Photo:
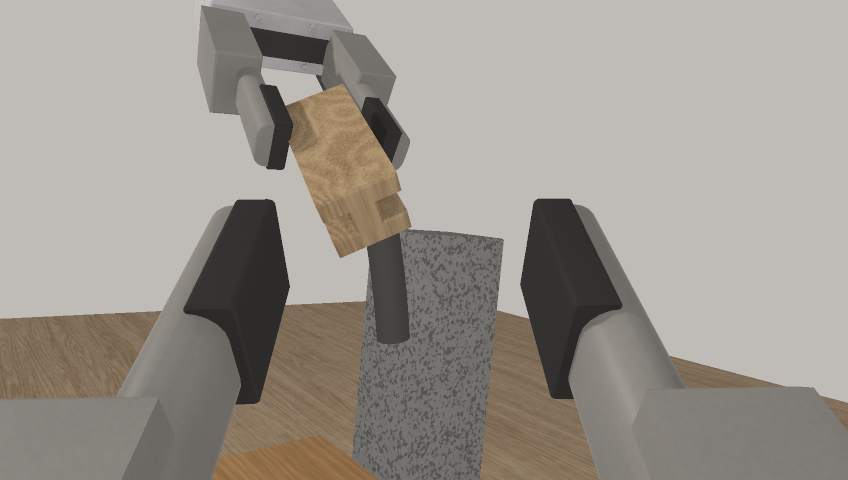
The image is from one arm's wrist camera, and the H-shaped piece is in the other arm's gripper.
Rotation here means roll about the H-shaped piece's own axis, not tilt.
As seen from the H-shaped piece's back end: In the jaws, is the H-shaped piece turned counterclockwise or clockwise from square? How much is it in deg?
Clockwise, 31 degrees

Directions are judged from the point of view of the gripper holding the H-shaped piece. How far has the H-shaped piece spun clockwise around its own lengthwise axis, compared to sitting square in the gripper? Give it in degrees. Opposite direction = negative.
31

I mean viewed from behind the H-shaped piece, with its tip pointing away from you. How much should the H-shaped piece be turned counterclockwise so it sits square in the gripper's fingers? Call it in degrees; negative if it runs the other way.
31
